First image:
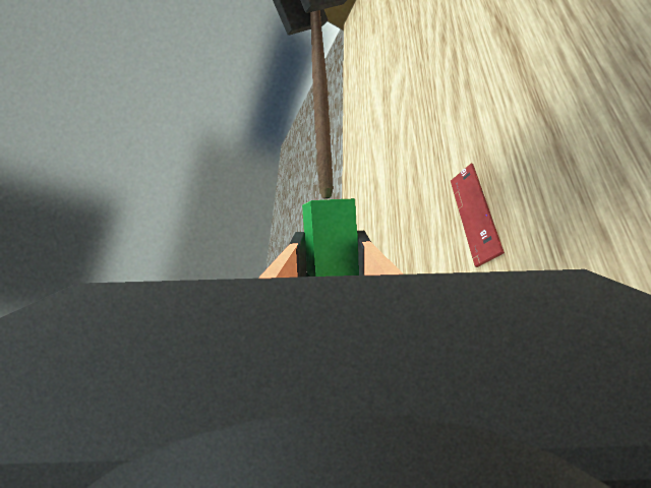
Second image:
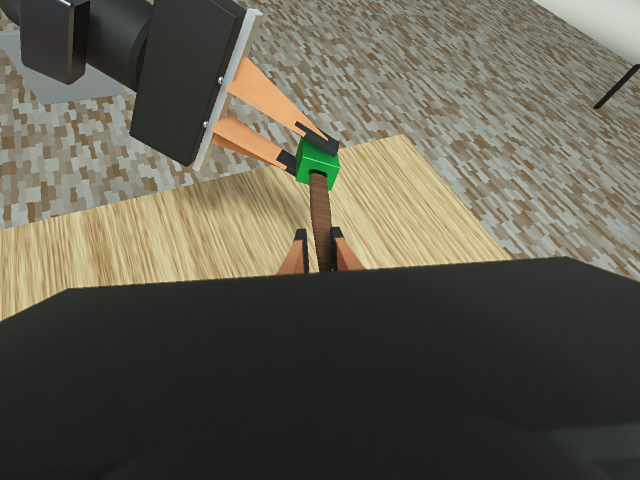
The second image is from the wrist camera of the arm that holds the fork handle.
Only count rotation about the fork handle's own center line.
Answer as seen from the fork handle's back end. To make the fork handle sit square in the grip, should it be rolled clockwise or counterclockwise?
Counterclockwise
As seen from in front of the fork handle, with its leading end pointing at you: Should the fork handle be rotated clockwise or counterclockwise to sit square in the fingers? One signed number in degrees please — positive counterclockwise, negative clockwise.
-21
